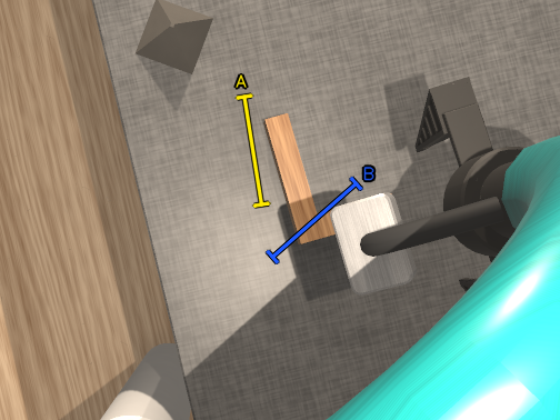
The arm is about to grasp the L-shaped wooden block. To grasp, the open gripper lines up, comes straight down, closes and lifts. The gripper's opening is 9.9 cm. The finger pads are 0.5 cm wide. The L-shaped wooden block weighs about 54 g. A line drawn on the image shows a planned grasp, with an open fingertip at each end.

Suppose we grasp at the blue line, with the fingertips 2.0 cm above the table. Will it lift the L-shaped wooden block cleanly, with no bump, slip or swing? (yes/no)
yes
